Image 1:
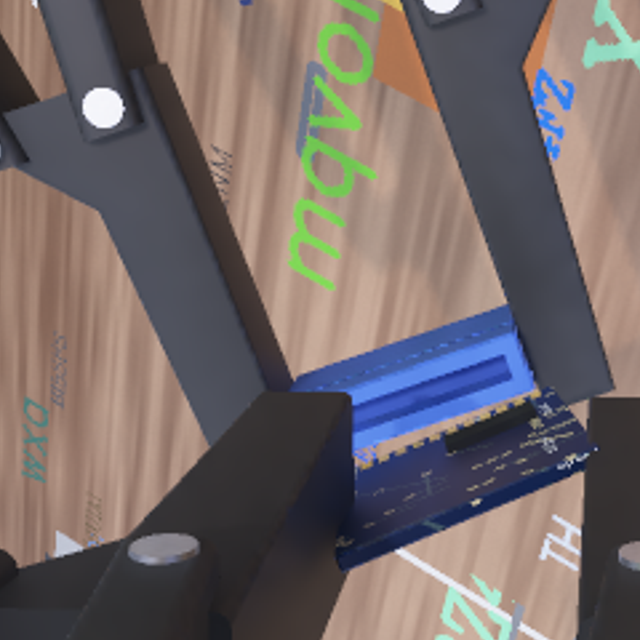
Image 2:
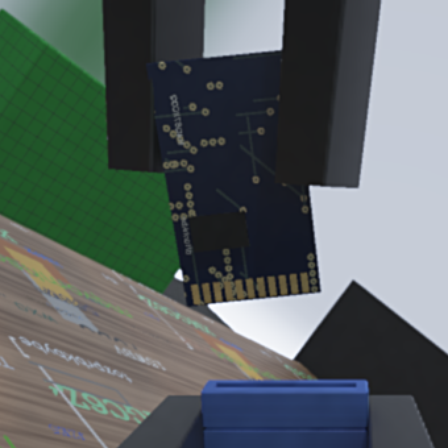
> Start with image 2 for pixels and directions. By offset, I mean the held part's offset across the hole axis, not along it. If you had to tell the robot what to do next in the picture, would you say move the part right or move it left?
I'd say move it right.
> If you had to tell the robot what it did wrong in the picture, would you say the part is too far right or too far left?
I'd say it's too far left.
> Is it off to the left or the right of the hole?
left
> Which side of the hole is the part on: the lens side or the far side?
the far side
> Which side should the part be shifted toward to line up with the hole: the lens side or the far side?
the lens side
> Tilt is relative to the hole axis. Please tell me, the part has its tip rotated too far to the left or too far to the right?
Too far to the right.
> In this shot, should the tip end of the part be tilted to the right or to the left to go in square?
It should be tilted to the left.
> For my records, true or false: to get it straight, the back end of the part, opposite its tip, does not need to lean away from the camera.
False
